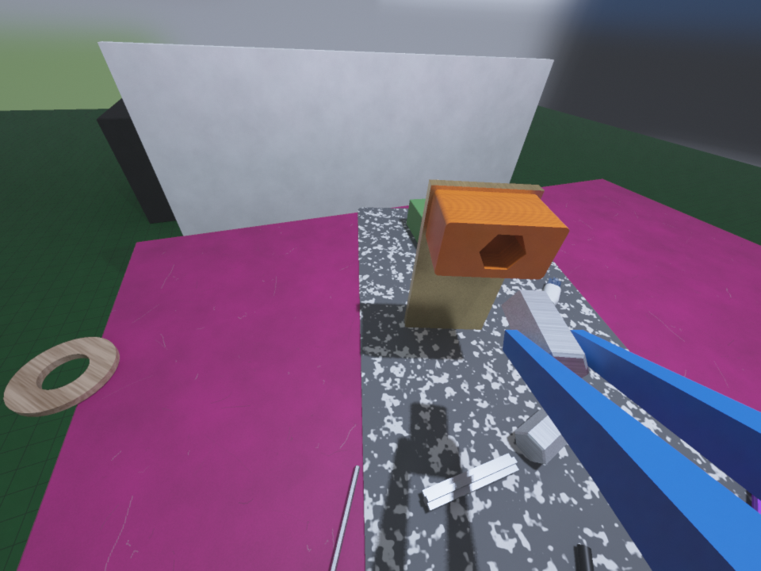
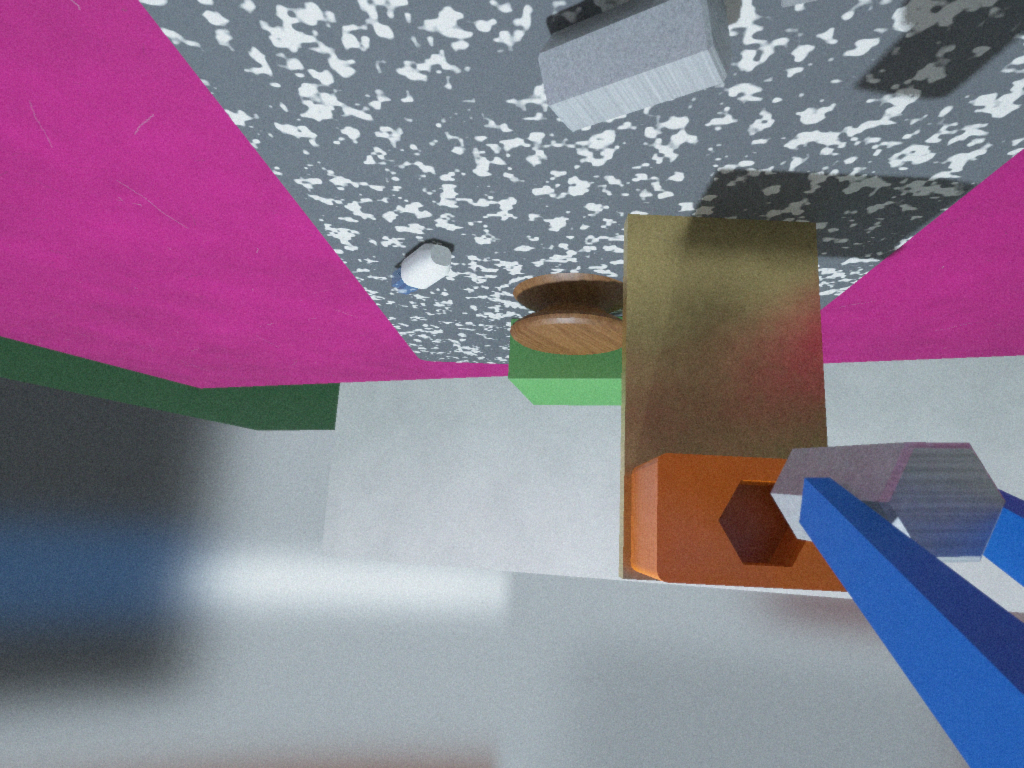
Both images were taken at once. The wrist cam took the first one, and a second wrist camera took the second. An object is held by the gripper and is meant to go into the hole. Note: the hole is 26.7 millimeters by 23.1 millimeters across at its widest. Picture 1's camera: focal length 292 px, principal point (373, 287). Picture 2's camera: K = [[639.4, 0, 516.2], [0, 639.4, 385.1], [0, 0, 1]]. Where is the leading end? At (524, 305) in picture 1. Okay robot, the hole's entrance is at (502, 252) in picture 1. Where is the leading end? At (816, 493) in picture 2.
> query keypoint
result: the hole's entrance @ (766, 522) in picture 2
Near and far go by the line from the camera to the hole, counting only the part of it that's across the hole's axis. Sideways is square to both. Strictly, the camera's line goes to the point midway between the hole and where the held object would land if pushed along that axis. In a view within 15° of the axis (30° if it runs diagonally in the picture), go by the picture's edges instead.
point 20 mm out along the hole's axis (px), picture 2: (797, 522)

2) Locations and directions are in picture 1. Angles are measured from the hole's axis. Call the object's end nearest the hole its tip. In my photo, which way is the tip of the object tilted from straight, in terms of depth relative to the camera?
Away from the camera

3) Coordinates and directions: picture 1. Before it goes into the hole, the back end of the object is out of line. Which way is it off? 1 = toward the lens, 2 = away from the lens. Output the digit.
1

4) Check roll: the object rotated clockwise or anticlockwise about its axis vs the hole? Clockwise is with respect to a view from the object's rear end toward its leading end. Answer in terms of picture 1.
anticlockwise

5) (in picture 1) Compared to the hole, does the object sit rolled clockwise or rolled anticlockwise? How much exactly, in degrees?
anticlockwise, 3 deg

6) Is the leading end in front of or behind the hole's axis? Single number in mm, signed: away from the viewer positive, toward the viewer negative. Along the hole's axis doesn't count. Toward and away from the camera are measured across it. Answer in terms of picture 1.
6.0
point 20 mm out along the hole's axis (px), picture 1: (515, 275)
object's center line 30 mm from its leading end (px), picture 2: (908, 499)
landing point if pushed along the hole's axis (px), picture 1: (501, 262)
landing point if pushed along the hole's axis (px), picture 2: (759, 498)

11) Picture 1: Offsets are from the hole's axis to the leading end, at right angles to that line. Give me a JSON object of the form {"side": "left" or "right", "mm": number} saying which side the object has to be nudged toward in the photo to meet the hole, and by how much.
{"side": "right", "mm": 2.9}
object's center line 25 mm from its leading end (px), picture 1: (544, 344)

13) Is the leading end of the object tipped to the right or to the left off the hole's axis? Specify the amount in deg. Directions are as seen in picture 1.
right, 1 deg
